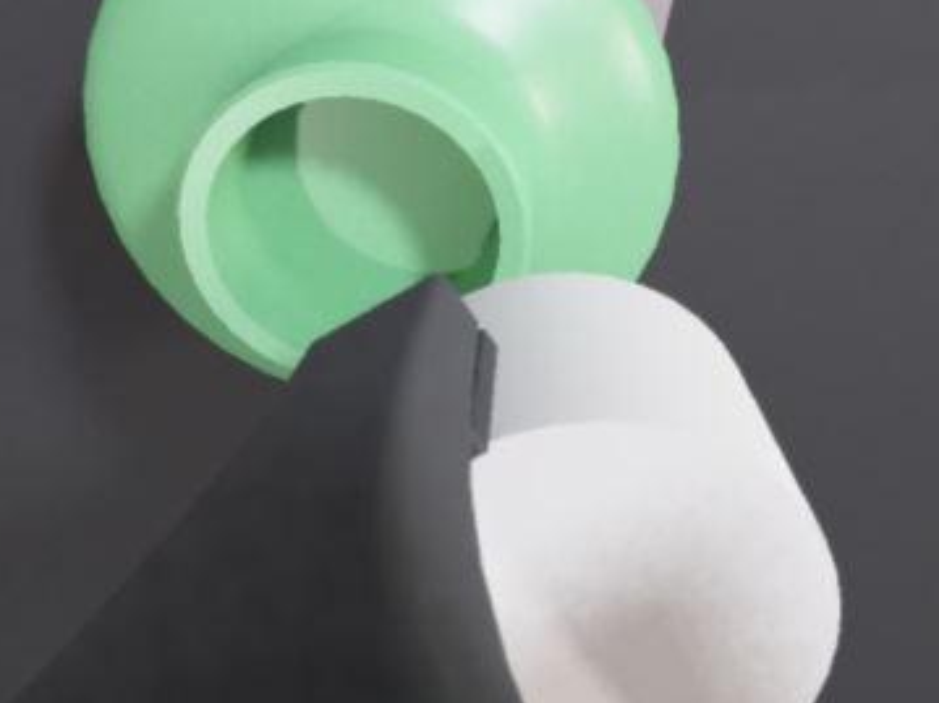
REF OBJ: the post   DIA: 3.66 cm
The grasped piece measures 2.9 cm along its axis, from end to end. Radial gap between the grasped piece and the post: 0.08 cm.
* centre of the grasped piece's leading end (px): (559, 454)
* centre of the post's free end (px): (355, 237)
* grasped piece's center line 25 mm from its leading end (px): (582, 617)
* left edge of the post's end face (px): (179, 213)
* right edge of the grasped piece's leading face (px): (746, 469)
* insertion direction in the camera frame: [-0.09, -0.40, 0.91]
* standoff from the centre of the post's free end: 10.6 mm
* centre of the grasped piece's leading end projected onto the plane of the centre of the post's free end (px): (556, 401)
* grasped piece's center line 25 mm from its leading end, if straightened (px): (567, 626)

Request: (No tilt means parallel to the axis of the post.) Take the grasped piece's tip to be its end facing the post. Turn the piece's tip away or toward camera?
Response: toward

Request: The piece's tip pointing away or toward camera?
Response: away

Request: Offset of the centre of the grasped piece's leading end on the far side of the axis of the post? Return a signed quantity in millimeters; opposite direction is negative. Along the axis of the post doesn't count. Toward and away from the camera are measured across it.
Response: +16.9

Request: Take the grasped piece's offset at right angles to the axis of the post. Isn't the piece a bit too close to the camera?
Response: No
